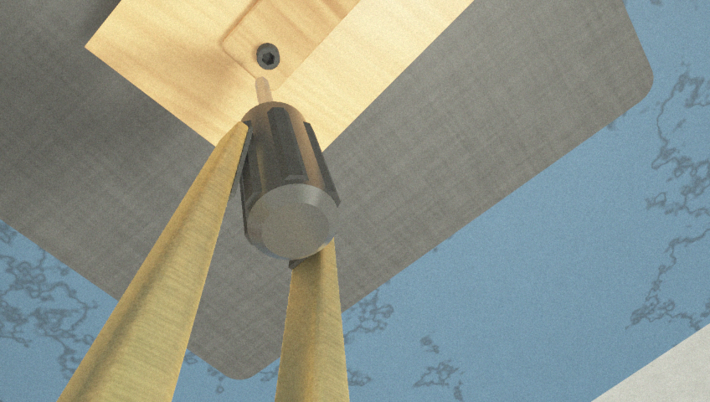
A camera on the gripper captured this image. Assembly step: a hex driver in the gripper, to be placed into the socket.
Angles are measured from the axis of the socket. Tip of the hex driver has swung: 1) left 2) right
1
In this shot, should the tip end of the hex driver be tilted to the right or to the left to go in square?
It should be tilted to the right.
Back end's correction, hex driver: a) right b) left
b
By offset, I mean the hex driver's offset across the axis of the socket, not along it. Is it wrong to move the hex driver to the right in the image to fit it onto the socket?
No
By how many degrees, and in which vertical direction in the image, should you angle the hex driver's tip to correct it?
4° down
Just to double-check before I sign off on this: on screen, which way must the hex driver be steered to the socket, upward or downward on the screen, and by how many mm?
Upward, 3.5 mm
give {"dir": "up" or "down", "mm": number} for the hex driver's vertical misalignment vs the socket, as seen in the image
{"dir": "down", "mm": 3.5}
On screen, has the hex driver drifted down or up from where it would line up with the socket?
Down
